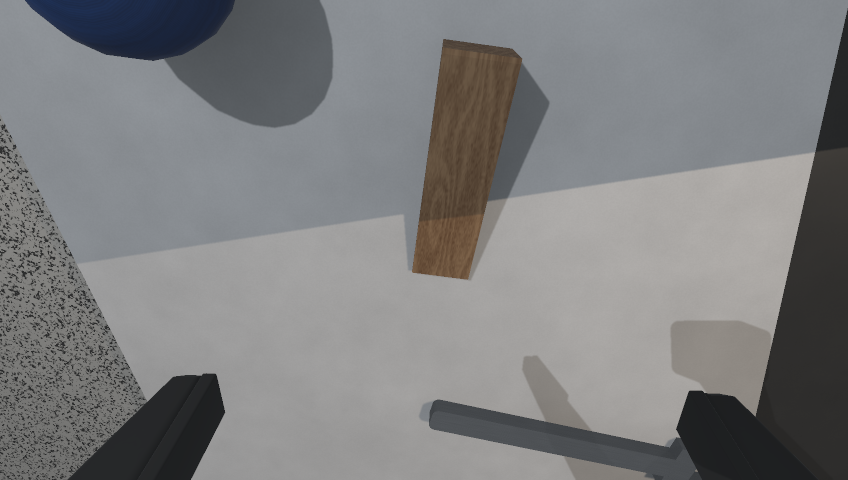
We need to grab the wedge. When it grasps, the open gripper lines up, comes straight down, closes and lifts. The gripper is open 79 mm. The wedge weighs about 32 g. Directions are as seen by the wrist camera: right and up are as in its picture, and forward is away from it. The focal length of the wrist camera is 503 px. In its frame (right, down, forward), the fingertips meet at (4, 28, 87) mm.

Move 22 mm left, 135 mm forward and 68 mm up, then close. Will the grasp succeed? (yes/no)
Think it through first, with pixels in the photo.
Open fingertips: (295, 145) and (474, 149)
Their height above the table: 6 mm
Way in: a finger hits the wedge at (481, 150).
Answer: no
